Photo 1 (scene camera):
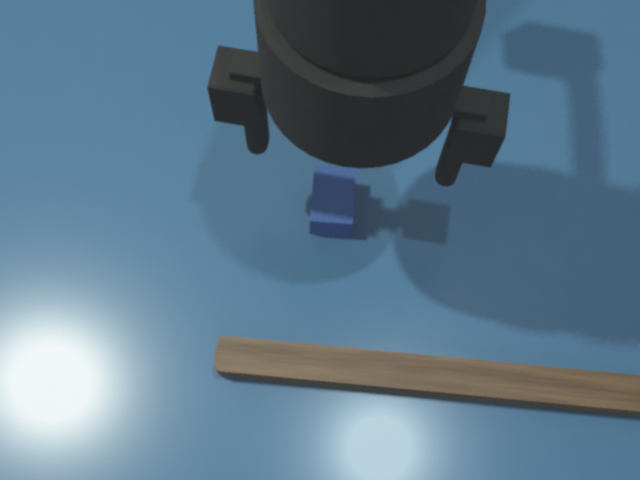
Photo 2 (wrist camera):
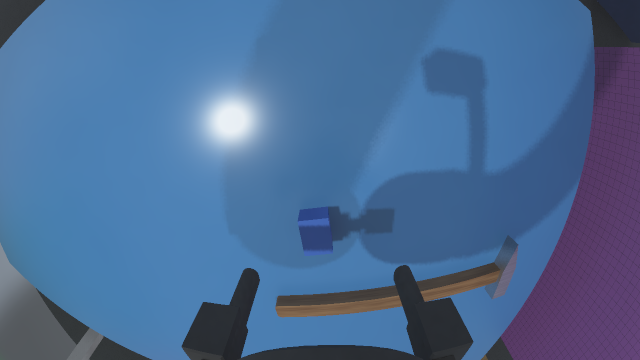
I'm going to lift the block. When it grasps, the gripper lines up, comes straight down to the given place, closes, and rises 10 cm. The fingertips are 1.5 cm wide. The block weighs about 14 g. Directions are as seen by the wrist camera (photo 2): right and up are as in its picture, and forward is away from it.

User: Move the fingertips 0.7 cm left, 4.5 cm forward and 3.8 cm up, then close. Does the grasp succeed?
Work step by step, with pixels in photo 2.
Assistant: Open fingertips: (262, 209) and (370, 207)
Their height above the table: 1.3 cm
Way in: clear.
The fingers overlap it by 0.7 cm from their tips.
They only catch its edge, so the first finger pushes it aside.
Answer: No.

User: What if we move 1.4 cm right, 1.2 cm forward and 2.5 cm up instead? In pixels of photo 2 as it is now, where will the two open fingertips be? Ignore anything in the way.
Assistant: (282, 235) and (410, 230)

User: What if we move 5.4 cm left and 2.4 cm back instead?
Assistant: (167, 281) and (305, 294)

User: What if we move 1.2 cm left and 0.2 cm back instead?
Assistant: (240, 276) and (375, 276)

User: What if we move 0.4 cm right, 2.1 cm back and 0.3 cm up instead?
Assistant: (257, 287) and (412, 282)
